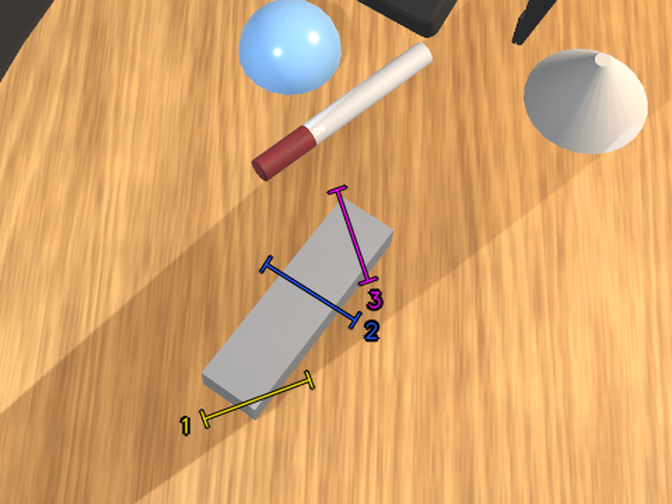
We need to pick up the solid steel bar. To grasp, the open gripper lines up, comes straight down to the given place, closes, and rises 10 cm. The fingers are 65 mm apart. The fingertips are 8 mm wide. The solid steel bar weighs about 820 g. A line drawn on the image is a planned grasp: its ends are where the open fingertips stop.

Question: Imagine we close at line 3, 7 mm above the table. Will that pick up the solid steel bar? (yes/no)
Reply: no
